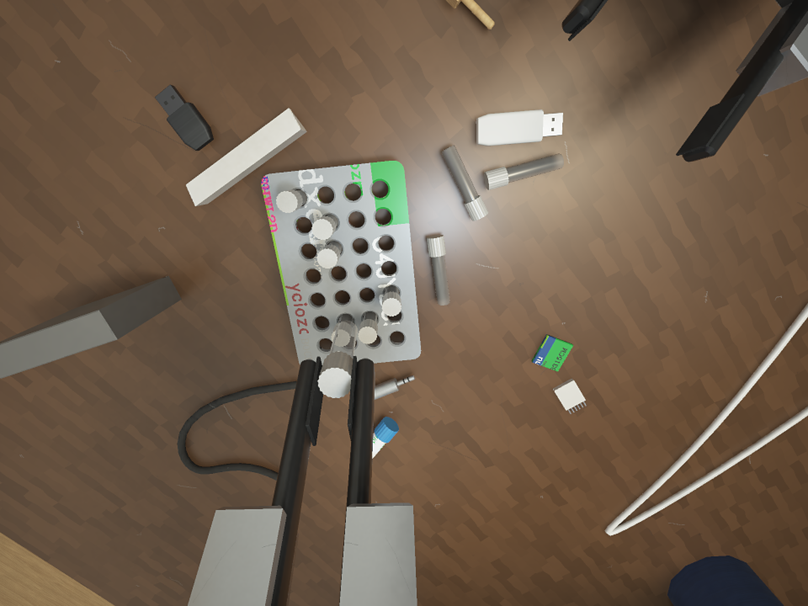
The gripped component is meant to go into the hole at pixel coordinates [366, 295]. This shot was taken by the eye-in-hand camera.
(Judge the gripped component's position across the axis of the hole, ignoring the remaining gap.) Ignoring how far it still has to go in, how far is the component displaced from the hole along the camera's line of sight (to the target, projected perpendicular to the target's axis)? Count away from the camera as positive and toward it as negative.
-9 mm
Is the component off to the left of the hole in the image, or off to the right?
It's off to the left.
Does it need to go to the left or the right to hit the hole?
right
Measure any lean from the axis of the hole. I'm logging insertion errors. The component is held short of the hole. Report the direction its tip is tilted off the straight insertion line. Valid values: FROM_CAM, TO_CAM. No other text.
FROM_CAM
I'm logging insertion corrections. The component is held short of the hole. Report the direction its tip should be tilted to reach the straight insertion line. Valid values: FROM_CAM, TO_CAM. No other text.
TO_CAM
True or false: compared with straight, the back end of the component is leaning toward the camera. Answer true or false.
true
